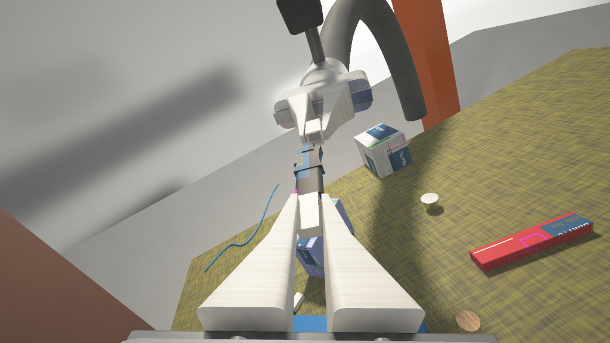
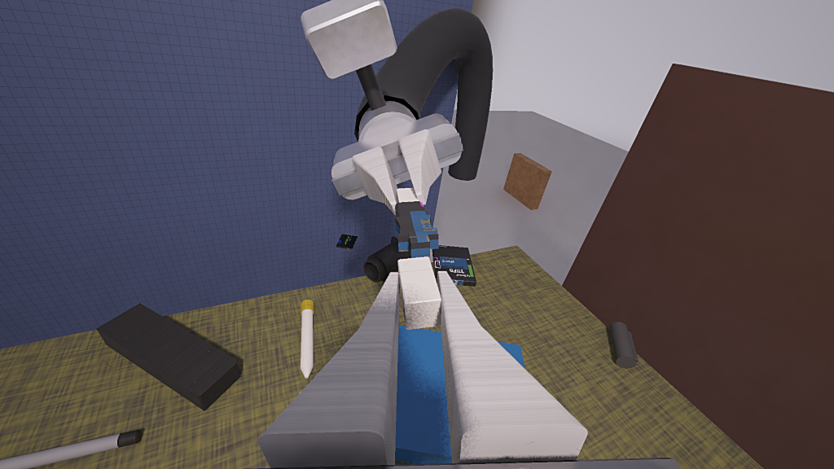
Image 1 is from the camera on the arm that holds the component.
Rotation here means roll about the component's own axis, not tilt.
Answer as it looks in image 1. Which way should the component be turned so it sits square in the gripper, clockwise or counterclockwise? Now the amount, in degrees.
Clockwise, 17°
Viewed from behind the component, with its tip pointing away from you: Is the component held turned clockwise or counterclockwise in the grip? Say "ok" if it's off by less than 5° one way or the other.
Counterclockwise
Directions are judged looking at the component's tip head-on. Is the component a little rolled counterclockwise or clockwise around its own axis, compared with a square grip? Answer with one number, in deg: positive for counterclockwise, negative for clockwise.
-17
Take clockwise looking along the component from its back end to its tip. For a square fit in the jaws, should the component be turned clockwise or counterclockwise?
Clockwise
